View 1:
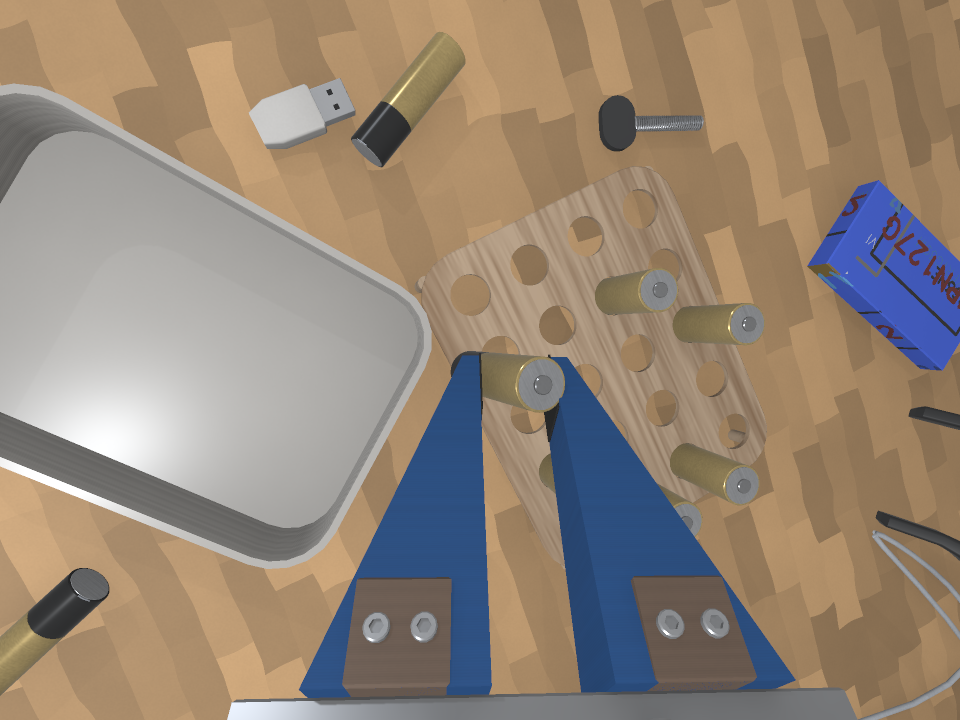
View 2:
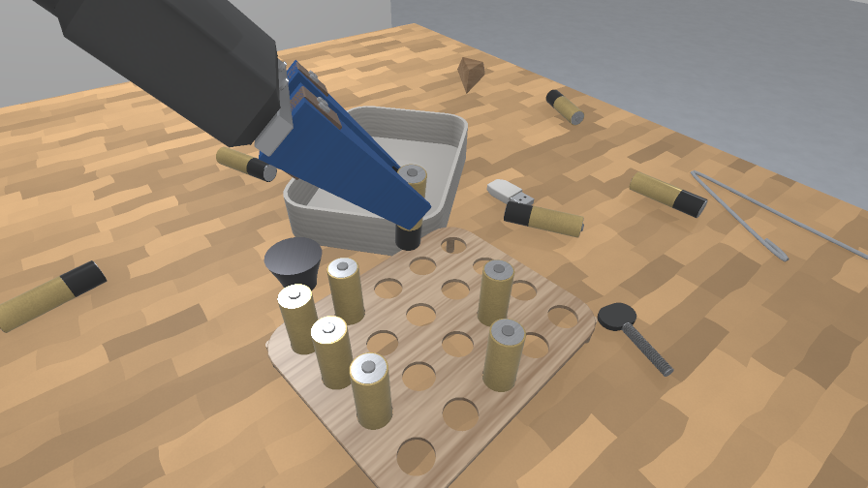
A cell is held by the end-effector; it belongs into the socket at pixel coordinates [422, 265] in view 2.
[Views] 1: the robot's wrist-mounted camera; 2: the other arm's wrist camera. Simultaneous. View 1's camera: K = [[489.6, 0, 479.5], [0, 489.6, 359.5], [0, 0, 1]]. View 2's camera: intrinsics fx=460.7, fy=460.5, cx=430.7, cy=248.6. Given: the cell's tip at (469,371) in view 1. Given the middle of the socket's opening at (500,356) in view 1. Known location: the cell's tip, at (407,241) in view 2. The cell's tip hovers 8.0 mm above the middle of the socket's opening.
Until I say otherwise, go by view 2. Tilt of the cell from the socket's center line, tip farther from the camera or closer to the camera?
Farther
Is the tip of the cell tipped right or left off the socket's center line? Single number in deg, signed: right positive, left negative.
-4
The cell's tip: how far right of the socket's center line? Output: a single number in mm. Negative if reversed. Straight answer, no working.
-8.0
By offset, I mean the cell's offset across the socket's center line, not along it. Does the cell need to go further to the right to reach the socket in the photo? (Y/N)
Y
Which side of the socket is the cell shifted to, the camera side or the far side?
The far side, 11.5 mm.
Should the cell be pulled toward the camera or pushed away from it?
pulled
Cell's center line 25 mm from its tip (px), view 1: (500,377)
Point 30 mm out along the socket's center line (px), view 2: (422,222)
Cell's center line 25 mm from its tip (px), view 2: (409,210)
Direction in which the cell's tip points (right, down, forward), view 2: [-0.08, 0.63, 0.77]
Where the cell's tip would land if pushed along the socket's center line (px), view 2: (408,251)
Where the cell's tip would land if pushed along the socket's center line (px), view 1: (465,369)
